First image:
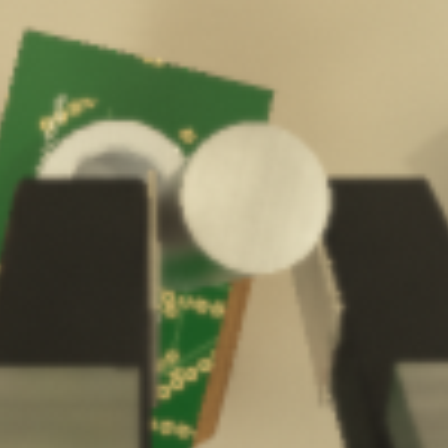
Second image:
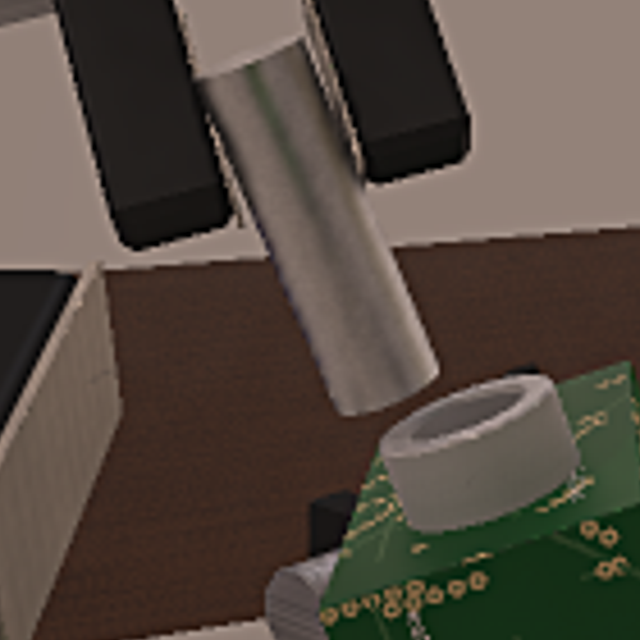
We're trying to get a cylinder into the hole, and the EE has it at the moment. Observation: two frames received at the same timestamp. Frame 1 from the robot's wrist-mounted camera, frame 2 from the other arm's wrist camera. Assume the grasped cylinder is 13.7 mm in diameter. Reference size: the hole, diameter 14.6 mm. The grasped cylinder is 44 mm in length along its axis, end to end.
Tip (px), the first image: (176, 239)
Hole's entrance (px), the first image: (117, 202)
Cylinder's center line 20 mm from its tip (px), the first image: (206, 224)
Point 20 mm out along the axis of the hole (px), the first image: (130, 196)
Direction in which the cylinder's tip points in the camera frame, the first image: [-0.12, 0.14, 0.98]
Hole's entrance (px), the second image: (464, 412)
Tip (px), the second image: (387, 387)
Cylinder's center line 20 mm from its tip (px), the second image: (325, 241)
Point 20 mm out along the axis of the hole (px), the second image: (406, 260)
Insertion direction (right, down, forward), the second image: [0.34, 0.92, 0.19]
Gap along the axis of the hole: 5.3 mm
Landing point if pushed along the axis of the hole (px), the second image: (402, 426)
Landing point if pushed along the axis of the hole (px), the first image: (171, 239)
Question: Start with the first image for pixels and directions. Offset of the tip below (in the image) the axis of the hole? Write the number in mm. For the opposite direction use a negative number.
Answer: +5.0
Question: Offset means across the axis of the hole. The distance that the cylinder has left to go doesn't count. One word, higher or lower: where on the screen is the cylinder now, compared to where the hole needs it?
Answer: lower
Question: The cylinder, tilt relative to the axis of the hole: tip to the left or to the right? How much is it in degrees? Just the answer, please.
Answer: 2° left
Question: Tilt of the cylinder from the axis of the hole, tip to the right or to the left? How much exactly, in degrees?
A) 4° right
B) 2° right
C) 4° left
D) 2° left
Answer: D
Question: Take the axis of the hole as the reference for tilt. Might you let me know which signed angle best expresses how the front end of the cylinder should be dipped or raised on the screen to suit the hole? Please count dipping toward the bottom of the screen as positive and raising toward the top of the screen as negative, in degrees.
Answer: -5°
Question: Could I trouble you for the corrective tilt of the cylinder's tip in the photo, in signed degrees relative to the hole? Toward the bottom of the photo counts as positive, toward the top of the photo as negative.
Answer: -5°
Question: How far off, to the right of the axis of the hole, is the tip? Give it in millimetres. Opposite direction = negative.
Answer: +7.5
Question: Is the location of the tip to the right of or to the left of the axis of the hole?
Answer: Right
